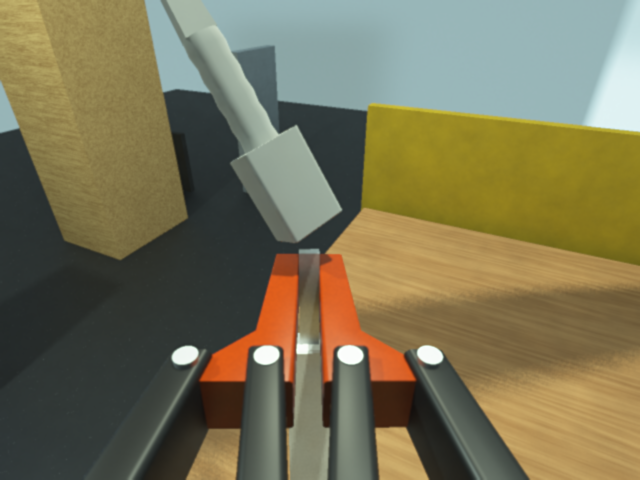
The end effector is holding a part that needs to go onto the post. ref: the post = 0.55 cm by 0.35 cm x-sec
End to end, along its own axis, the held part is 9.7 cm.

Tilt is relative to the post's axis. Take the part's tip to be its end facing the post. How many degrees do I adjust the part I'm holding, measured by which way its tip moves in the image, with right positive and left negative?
-29°
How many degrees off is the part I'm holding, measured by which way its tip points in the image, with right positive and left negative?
29°
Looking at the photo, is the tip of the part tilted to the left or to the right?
To the right.
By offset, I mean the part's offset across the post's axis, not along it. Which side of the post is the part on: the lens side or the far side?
the far side
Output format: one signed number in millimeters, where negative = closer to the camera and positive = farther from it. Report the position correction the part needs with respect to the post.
-3.5
